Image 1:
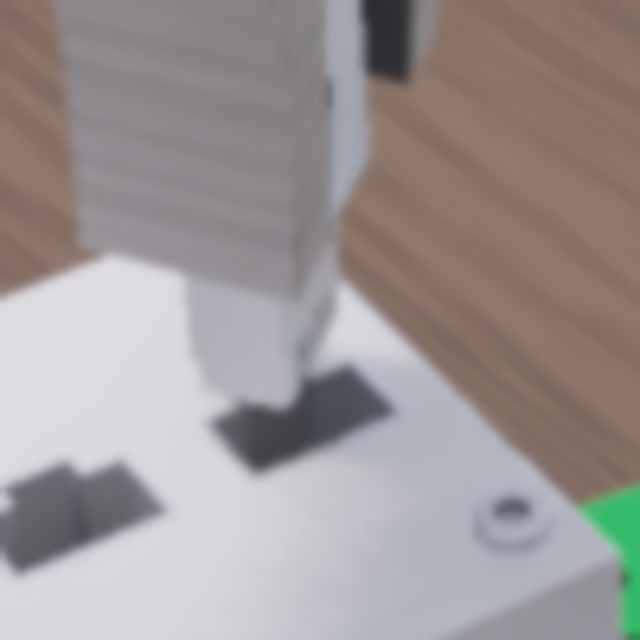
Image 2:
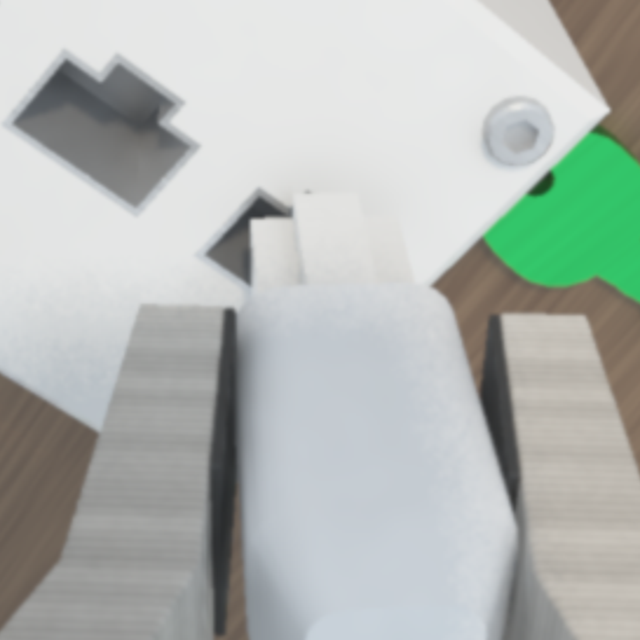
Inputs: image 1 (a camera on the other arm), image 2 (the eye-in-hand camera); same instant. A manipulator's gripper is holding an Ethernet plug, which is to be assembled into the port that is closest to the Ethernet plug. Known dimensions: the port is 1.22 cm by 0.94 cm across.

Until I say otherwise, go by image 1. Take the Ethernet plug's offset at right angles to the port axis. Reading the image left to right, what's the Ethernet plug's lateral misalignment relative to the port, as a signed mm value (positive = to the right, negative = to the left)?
-1.9 mm
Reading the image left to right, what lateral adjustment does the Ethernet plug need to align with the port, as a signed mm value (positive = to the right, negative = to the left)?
+1.9 mm
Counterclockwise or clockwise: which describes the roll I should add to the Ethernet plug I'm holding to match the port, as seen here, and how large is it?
Clockwise, 40°.
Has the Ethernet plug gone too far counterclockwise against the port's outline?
Yes
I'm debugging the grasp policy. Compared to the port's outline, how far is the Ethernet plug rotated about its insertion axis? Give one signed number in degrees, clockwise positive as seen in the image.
-40°
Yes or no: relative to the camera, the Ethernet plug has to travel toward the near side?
Yes
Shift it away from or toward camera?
Toward
